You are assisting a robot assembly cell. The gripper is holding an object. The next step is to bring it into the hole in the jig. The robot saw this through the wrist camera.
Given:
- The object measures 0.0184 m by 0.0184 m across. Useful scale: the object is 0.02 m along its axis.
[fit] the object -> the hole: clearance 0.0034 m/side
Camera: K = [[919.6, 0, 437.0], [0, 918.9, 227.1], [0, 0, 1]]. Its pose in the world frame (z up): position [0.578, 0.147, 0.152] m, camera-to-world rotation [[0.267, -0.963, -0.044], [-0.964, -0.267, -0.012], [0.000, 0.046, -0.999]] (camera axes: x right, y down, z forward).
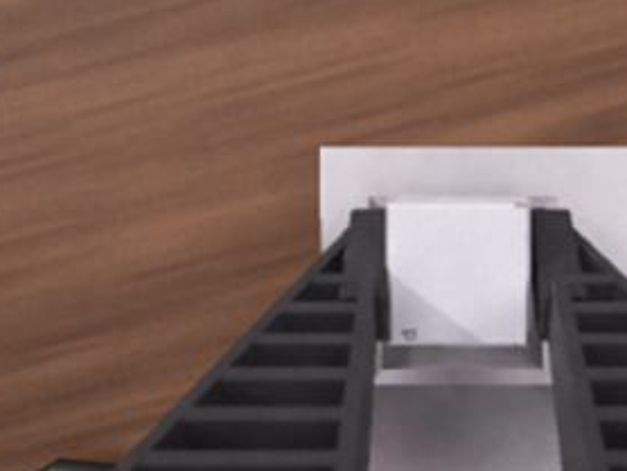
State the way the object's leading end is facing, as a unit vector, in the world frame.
[0.06, -0.06, -1.00]
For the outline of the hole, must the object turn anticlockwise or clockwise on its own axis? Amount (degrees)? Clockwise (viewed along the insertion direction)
0°
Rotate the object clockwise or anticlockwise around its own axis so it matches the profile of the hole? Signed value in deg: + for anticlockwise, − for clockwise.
0
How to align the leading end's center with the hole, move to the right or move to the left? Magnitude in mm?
0.2 mm left
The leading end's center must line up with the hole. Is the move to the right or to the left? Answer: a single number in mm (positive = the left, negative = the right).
+0.2
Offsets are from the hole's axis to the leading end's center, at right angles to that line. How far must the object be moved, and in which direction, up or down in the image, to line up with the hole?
5.4 mm down
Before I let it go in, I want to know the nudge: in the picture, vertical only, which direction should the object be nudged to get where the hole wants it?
Down
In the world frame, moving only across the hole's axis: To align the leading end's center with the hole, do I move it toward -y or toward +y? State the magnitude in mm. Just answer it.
1.3 mm -y
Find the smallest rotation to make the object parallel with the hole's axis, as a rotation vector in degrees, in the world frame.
[4, 4, 0]
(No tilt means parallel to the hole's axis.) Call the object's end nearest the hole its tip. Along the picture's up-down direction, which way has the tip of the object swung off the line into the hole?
Upward
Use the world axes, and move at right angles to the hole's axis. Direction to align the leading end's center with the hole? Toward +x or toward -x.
-x
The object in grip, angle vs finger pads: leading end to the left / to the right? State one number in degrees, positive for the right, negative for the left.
+4
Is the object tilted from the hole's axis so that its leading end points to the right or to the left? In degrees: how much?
4° right
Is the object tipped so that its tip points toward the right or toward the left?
Its tip points toward the right.
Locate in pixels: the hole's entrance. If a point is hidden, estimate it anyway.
(463, 290)
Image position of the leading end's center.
(465, 256)
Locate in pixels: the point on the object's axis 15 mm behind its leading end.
(460, 270)
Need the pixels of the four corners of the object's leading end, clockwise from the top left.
(407, 198), (523, 199), (522, 314), (408, 312)
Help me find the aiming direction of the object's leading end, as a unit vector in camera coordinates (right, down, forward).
[0.08, -0.09, 0.99]
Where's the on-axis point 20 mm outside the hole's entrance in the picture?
(467, 307)
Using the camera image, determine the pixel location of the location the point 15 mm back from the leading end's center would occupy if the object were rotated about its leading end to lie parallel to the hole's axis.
(468, 265)
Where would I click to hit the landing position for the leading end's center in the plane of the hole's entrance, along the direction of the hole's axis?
(464, 254)
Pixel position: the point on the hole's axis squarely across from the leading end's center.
(463, 292)
